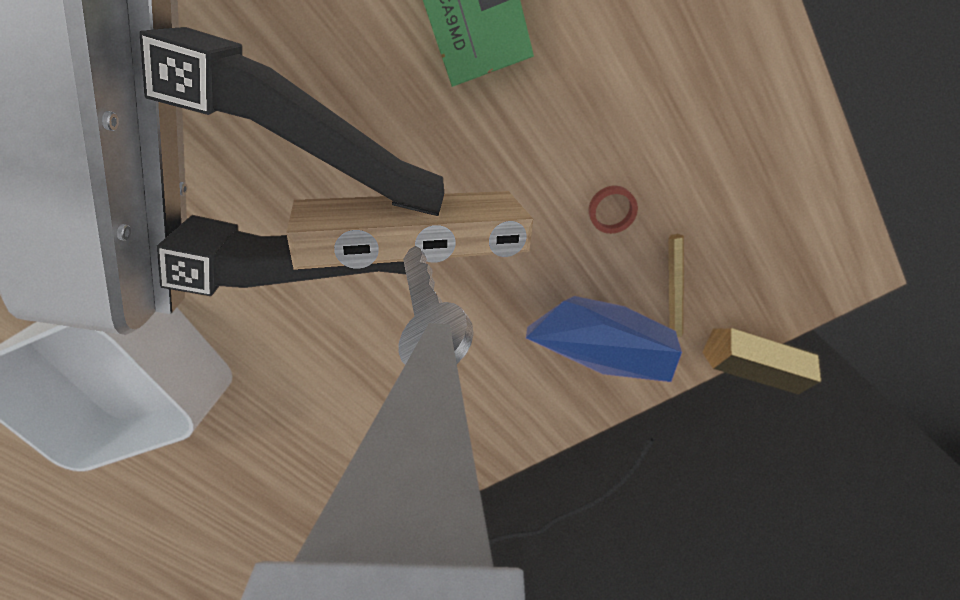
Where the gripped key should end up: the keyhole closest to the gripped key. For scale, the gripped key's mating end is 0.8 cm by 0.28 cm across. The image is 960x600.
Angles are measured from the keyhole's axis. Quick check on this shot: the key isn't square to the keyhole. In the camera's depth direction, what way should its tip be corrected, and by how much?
Away from the camera, 8°
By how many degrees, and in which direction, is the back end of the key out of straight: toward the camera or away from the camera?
8°, away from the camera
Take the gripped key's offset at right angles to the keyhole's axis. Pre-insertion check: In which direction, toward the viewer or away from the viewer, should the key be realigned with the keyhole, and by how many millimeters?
Away from the viewer, 3.4 mm
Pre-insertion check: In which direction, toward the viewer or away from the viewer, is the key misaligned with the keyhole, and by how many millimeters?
Toward the viewer, 3.4 mm
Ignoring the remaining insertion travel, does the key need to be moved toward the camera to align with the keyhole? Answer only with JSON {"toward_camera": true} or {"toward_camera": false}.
{"toward_camera": false}
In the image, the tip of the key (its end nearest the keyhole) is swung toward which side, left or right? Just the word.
right
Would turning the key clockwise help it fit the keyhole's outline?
Yes.
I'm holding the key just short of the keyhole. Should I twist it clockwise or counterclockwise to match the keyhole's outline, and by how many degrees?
Clockwise, 32 degrees.
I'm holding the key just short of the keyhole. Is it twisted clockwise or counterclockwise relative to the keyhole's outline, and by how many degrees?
Counterclockwise, 32 degrees.
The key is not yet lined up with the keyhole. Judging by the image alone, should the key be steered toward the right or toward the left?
Toward the right
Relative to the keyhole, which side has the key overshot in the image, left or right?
Left
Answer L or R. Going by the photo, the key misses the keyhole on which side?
L
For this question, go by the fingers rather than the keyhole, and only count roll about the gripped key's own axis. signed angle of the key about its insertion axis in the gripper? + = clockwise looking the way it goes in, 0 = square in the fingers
-32°
